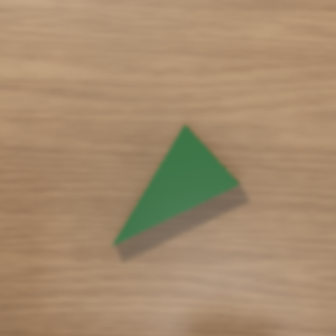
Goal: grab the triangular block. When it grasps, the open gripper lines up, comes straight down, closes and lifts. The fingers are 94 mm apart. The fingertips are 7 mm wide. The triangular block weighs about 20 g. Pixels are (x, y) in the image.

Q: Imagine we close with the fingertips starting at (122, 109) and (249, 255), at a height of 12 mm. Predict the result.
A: It's held firmly, and lifts cleanly.
